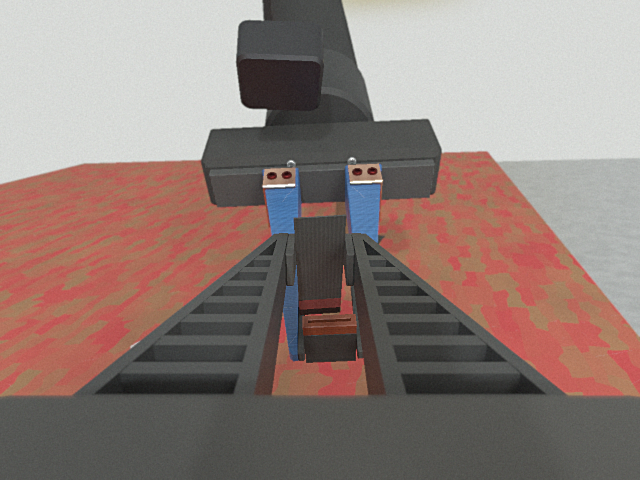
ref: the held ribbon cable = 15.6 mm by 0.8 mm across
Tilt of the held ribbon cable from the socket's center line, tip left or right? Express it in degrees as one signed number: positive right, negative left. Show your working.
Tip at (319, 313)
50 mm back along its center line: (319, 224)
If it were straight, that would be at (313, 209)
The difference has a component of 5.6 px right
At about 3.28 px/mm, that's 5.6 / 3.28 = 1.7 mm
Its back end leans asin(1.7 / 50) = 2° that way, so its tip points left
So: -2
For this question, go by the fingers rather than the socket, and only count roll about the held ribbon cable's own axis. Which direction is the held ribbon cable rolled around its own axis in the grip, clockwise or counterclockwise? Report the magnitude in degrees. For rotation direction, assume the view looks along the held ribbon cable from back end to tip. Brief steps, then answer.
Across its tip, its midline runs from (299, 314) to (340, 311)
Square in the fingers, that would run from (299, 313) to (340, 313)
So it's rolled about 5° counterclockwise
So: counterclockwise, 5 deg
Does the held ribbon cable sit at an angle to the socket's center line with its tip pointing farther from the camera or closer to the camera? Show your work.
If it were straight, the held ribbon cable would be seen about 40° from end-on
It's seen about 31° from end-on
Its back end leans 40 - 31 = 9° closer to the camera, so its tip points farther from the camera
So: farther
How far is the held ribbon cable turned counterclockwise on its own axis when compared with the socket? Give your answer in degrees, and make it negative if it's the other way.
3
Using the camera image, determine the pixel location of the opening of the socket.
(329, 320)
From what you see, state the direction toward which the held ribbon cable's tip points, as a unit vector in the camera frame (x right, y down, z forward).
[0.00, 0.65, 0.76]
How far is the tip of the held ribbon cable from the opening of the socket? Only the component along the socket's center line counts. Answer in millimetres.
3.0 mm
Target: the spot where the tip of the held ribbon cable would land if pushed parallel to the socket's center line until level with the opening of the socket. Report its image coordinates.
(320, 318)
